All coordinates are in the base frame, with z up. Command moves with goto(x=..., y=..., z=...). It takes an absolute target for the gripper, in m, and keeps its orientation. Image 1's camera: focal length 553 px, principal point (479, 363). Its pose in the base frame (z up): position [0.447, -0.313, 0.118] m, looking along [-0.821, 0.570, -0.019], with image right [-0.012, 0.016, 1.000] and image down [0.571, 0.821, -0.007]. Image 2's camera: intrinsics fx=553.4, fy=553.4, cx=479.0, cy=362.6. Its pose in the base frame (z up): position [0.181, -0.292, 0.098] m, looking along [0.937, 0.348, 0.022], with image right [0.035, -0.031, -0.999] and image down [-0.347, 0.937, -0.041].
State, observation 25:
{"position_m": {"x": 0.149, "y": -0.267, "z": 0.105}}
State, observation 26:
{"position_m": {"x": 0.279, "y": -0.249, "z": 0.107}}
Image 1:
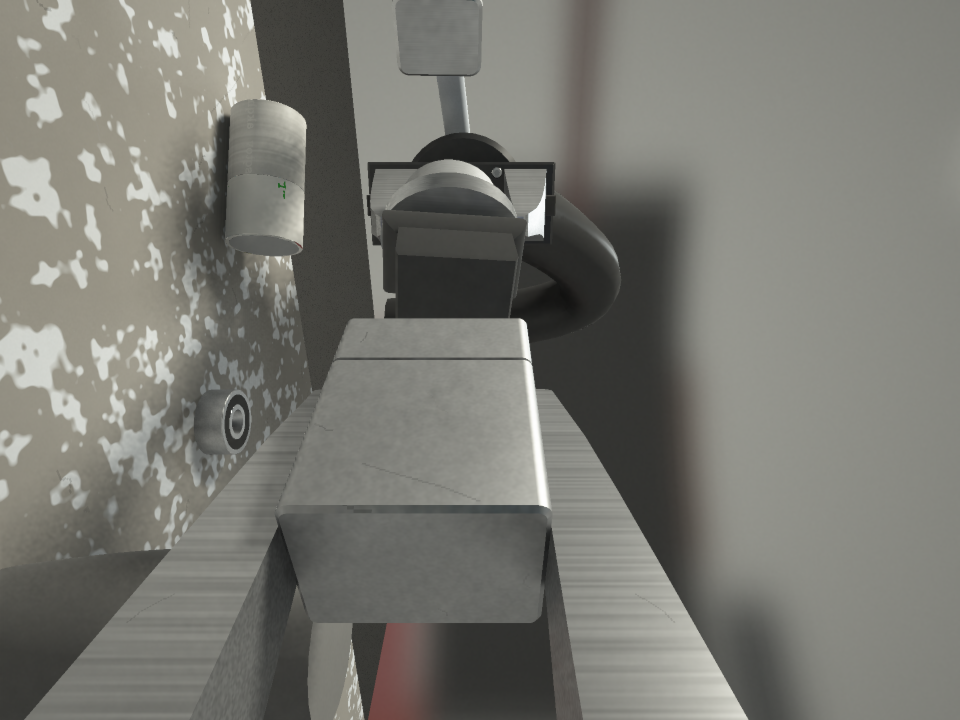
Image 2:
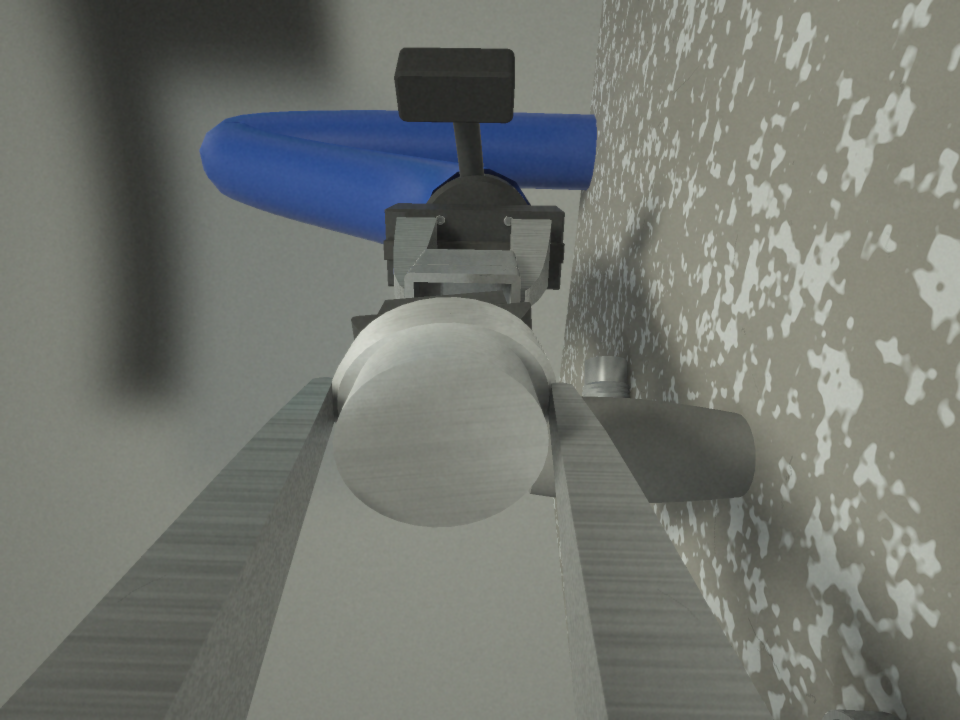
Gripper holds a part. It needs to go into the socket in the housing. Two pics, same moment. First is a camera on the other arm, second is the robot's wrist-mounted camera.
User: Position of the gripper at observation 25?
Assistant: {"x": 0.149, "y": -0.267, "z": 0.105}
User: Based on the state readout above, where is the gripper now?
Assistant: {"x": 0.279, "y": -0.249, "z": 0.107}
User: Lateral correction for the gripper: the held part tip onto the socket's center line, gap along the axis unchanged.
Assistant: goto(x=0.279, y=-0.245, z=0.105)
